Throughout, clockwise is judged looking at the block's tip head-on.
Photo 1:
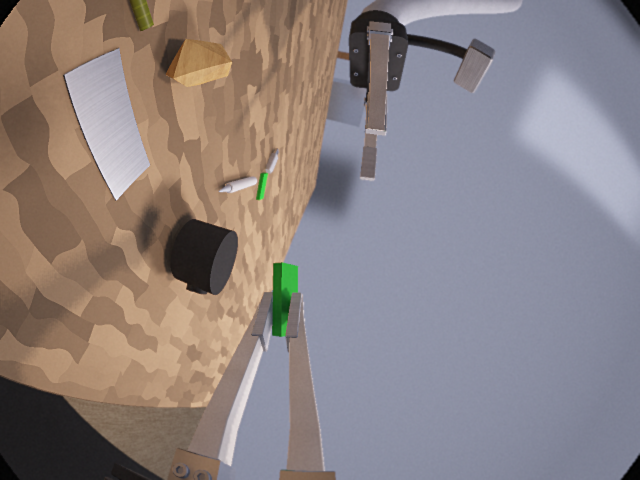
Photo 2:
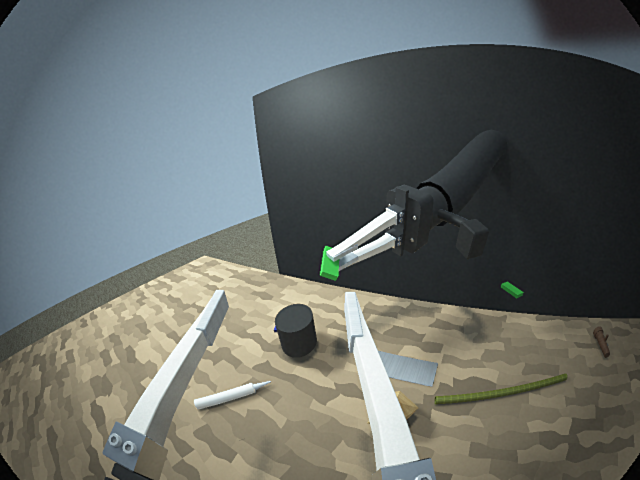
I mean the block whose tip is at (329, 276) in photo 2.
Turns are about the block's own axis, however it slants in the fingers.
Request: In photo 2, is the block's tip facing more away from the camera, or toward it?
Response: toward
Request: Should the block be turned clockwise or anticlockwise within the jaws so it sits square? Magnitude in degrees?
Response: anticlockwise, 27.1 degrees
